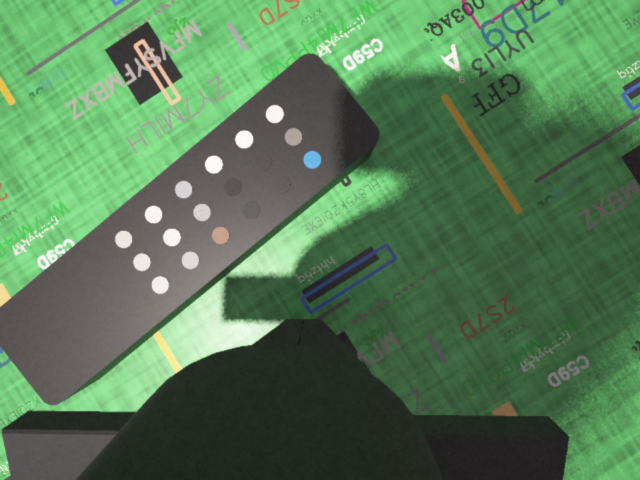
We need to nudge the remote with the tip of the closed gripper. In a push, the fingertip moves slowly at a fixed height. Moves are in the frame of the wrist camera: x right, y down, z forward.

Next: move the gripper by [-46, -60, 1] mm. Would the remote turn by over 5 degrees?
Yes.

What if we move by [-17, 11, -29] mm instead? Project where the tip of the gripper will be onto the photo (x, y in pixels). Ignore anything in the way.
[247, 393]

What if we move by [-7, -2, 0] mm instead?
[288, 325]

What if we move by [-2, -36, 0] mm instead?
[299, 249]

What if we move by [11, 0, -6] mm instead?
[330, 335]

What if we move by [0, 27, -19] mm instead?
[301, 420]
